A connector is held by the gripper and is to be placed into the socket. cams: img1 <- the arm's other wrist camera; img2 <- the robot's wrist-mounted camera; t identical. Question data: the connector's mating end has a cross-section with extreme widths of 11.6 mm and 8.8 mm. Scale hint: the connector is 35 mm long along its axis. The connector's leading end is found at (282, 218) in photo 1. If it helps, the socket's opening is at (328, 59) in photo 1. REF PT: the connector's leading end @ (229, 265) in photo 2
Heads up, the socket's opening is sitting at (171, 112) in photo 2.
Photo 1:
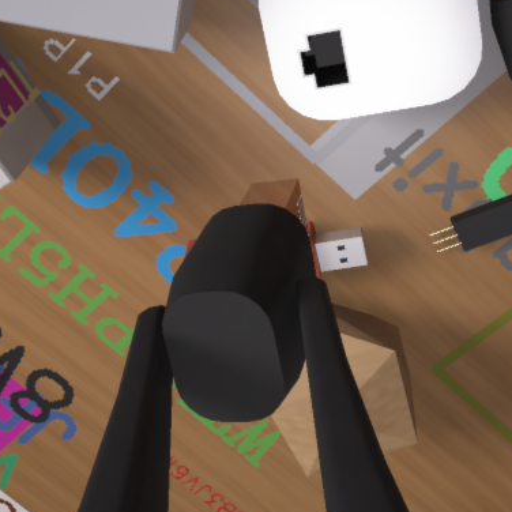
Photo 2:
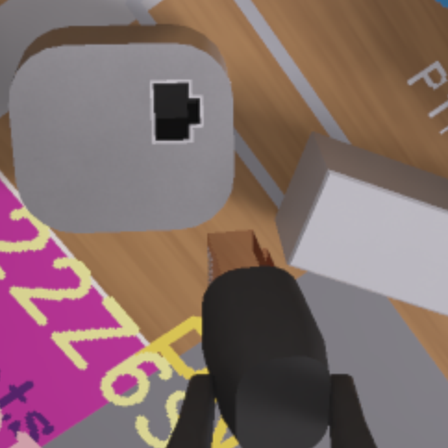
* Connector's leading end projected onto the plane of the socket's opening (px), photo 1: (296, 62)
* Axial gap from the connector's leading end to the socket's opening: 73.3 mm
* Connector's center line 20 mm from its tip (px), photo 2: (257, 340)
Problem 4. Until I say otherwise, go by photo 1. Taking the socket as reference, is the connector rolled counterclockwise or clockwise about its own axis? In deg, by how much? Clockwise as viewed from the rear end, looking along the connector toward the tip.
0°
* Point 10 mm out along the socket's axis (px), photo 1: (328, 73)
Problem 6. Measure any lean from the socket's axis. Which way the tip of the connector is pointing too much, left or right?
It points too much to the right.
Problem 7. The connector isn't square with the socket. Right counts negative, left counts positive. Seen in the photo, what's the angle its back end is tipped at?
8°
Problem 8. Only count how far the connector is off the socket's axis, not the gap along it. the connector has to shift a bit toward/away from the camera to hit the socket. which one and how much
toward, 0.8 mm
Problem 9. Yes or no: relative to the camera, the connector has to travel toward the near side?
Yes
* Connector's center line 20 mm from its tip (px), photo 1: (253, 287)
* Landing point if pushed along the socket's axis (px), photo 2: (205, 113)
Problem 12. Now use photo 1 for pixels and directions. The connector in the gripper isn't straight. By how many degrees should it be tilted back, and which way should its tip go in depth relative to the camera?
4°, tip toward the camera
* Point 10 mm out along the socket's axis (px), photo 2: (172, 127)
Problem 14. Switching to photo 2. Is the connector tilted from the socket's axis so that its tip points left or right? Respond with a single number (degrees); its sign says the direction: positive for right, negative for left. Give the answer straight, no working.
-6
